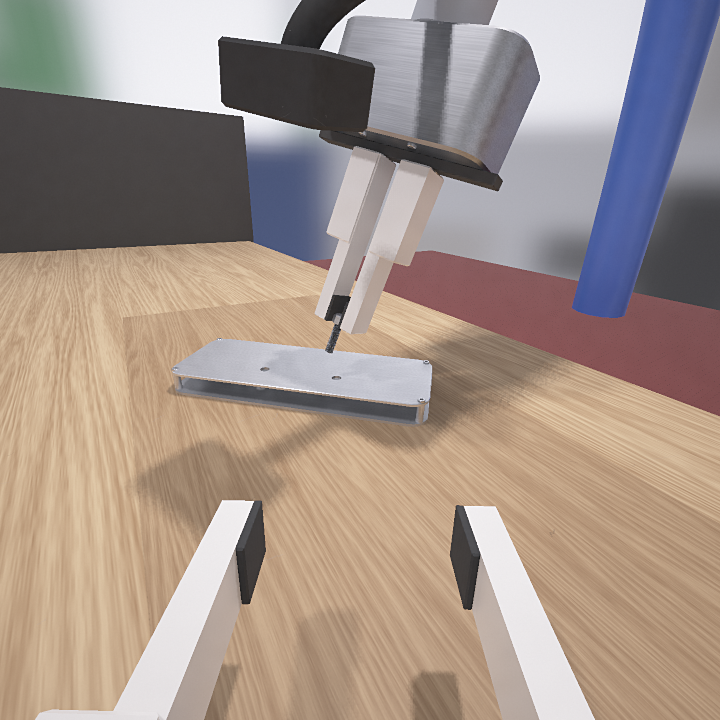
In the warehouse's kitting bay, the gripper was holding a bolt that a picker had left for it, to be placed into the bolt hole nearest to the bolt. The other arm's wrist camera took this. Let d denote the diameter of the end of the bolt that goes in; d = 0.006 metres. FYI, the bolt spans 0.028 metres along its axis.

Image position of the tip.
[328, 351]
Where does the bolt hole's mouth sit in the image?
[336, 377]
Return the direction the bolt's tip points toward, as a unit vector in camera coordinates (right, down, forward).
[-0.35, 0.88, 0.32]
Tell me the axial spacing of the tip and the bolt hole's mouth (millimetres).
20
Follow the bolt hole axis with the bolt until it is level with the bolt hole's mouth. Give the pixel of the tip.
[328, 377]
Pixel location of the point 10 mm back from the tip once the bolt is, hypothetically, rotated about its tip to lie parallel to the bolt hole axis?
[328, 338]
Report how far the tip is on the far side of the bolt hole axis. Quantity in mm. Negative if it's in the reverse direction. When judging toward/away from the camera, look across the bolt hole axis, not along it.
0
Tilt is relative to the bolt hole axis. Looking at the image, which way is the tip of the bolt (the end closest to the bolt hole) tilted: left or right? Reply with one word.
left
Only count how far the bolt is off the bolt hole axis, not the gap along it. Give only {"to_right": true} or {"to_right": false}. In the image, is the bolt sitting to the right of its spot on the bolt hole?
{"to_right": false}
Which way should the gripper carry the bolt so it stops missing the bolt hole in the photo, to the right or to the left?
It should carry it to the right.
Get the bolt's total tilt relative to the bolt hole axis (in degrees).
19
